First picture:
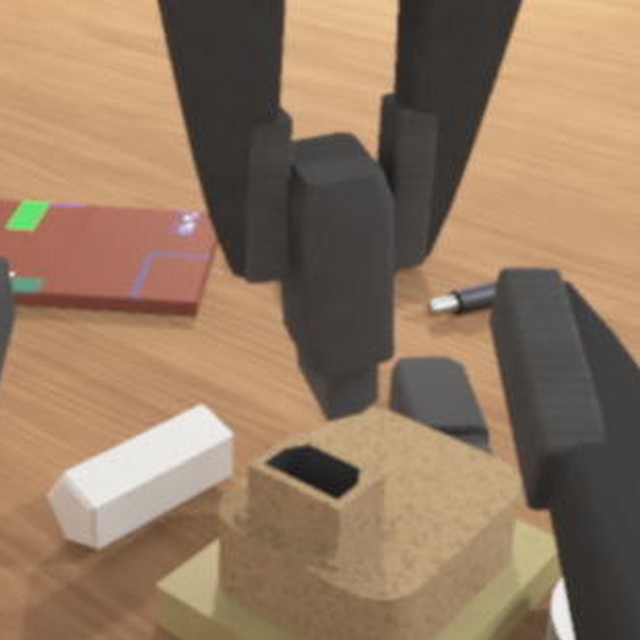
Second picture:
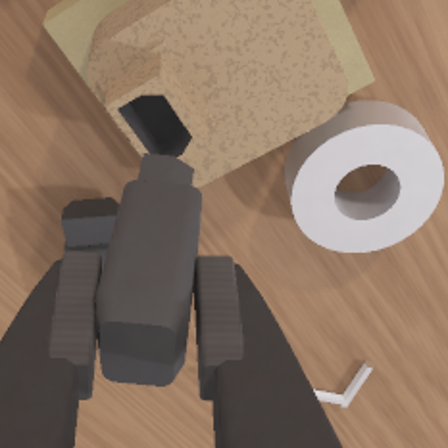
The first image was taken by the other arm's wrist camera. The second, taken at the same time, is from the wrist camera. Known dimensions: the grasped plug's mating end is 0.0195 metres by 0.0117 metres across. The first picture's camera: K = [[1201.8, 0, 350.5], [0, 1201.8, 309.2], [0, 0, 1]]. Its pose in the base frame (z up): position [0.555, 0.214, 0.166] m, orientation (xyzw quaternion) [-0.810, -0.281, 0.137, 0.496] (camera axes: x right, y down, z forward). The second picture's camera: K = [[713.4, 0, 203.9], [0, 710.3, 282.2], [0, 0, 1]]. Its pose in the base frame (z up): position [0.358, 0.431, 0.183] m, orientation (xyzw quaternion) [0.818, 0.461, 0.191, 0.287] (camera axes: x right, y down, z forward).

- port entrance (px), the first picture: [317, 468]
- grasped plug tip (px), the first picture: [339, 387]
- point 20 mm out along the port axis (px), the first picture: [321, 388]
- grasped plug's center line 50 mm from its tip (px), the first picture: [331, 165]
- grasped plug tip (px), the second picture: [168, 188]
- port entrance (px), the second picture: [158, 127]
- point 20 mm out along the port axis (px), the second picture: [158, 168]
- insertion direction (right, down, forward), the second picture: [-0.05, -0.64, 0.76]
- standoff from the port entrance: 22.5 mm
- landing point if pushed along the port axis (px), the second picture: [167, 142]
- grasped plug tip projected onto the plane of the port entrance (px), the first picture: [334, 478]
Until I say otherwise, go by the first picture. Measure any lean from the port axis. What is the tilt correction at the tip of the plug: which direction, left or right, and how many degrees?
Left, 4.6°
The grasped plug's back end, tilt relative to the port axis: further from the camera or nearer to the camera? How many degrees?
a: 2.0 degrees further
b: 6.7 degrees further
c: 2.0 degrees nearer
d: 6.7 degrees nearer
d
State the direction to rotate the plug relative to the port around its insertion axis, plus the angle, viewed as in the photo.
counterclockwise, 33.9°
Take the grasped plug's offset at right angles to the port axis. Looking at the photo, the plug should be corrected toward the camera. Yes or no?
No
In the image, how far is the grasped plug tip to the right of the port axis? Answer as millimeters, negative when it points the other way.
+3.7
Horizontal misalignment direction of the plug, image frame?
right
